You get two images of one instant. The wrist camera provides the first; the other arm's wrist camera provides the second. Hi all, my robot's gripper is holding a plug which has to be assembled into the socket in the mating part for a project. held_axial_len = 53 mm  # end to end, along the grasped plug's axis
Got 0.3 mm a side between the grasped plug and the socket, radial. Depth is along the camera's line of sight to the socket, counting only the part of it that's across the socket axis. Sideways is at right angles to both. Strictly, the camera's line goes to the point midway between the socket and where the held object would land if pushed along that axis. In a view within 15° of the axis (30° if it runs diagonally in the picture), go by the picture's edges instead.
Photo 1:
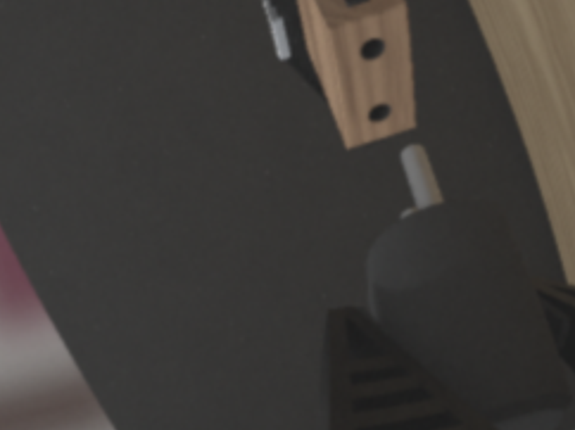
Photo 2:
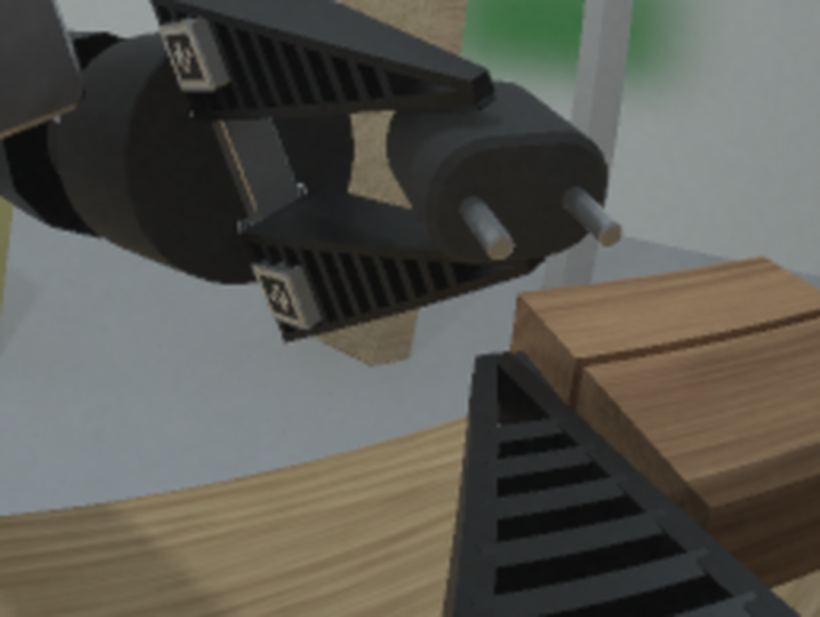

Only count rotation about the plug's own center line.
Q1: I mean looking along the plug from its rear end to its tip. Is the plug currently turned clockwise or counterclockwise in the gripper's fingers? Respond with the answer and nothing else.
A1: Counterclockwise
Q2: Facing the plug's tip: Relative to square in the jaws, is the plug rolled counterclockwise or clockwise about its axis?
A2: Clockwise
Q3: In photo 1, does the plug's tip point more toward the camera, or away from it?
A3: Away
